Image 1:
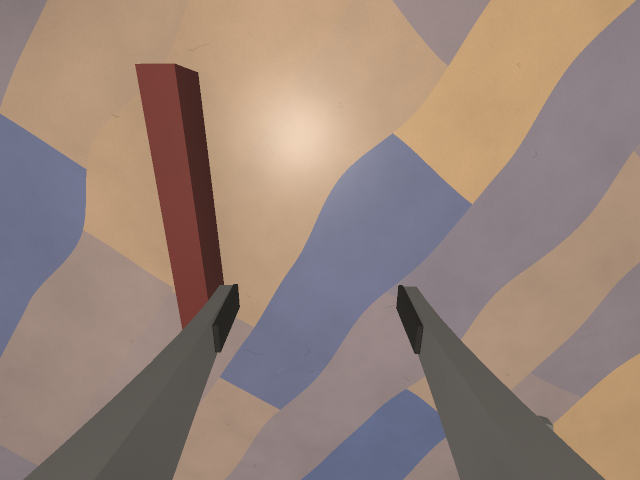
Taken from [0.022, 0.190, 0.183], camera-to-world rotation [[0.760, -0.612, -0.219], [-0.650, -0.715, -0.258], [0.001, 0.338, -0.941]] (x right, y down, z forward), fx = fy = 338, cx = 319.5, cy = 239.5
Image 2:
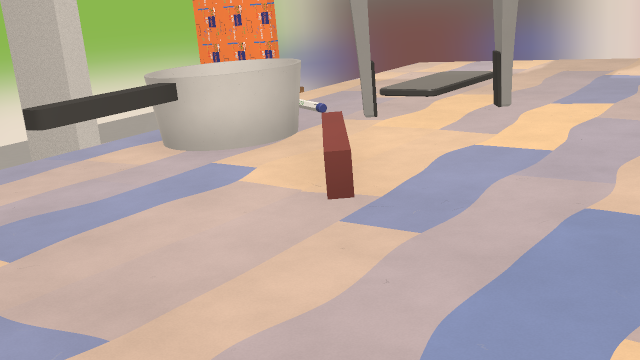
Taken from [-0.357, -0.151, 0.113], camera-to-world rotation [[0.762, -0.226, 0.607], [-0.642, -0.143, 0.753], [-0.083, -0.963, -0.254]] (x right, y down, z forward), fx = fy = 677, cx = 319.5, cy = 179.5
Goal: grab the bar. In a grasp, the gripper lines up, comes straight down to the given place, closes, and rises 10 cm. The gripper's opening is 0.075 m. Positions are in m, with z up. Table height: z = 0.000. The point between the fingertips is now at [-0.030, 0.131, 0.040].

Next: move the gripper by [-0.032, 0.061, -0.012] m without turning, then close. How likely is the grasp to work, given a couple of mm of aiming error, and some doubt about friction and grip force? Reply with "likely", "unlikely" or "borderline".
borderline
